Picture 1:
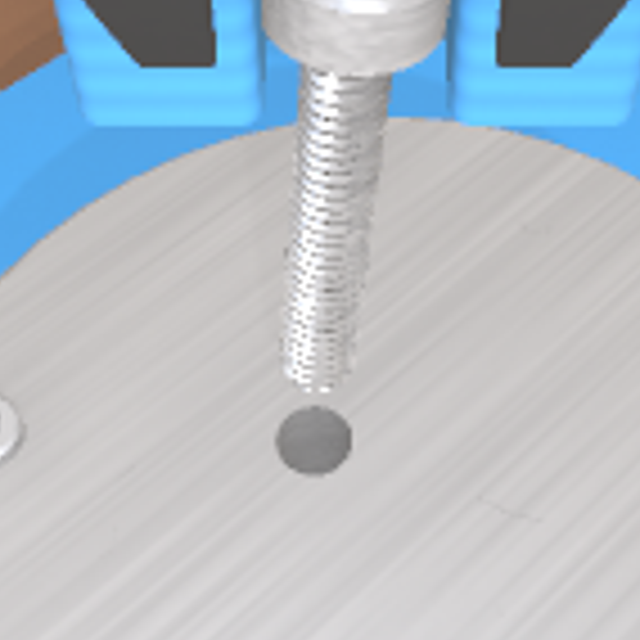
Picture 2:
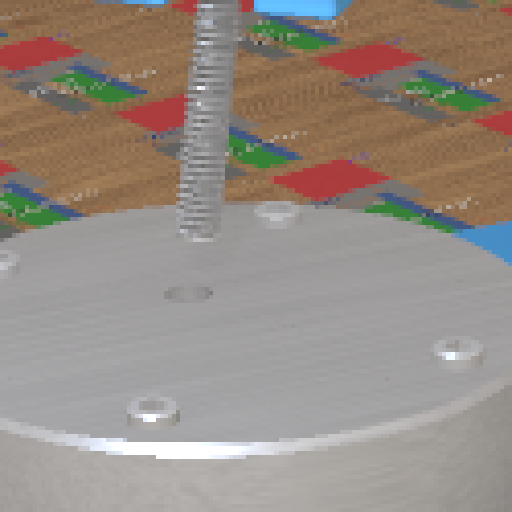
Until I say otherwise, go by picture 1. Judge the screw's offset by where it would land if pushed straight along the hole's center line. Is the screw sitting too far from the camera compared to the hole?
Yes
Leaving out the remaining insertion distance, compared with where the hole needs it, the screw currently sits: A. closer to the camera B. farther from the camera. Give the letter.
B
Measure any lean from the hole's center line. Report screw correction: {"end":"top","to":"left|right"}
{"end":"top","to":"left"}
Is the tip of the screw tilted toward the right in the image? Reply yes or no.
no
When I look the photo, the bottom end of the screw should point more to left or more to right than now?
right
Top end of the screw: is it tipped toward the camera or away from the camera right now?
away
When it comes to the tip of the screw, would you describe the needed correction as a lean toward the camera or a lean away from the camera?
Away
